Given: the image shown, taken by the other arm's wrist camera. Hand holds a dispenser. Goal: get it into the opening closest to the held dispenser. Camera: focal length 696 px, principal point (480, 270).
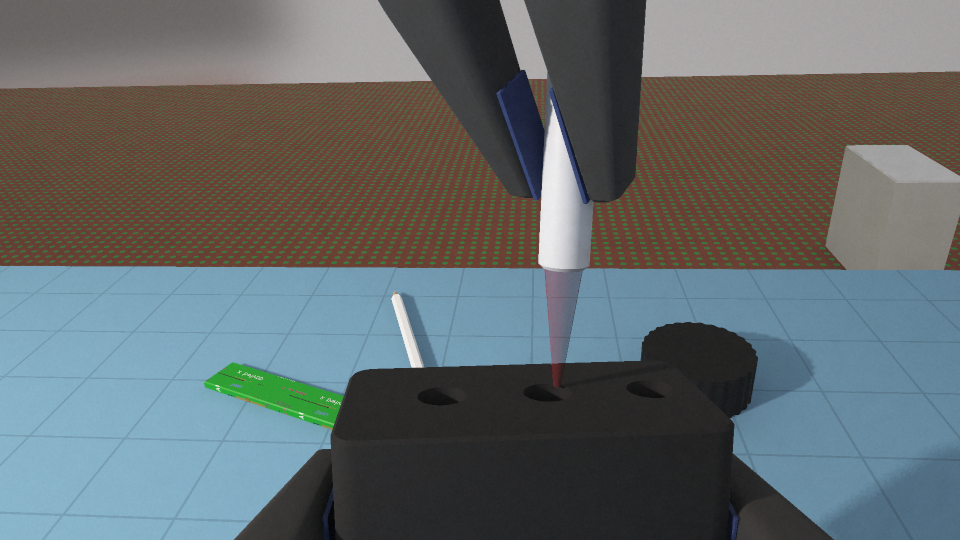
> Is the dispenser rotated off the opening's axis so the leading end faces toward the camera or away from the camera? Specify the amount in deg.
Away, 2°
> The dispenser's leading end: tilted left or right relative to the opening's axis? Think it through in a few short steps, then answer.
Leading end at (557, 386)
50 mm back along its center line: (568, 186)
If it were straight, that would be at (559, 185)
The difference has a component of 8.4 px right
At about 4.27 px/mm, that's 8.4 / 4.27 = 2.0 mm
Its tail end leans asin(2.0 / 50) = 2° that way, so its leading end points left
So: Left
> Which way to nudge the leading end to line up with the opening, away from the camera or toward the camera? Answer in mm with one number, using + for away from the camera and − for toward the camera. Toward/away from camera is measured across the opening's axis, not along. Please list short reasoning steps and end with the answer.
Leading end at (557, 386), opening at (547, 392)
Gap along the axis ≈ 0.2 mm
Pushed straight in, it lands at (557, 387)
Its miss has a component of 5.7 px away from the camera
Scale that way ≈ 1.44 px/mm
Offset = 5.7 / 1.44 = 4.0 mm
So: -4.0
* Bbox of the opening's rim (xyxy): [522, 383, 572, 401]
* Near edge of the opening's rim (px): (547, 401)
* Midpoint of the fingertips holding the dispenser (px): (570, 189)
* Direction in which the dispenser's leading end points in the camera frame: [-0.03, 0.97, 0.22]
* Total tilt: 3°
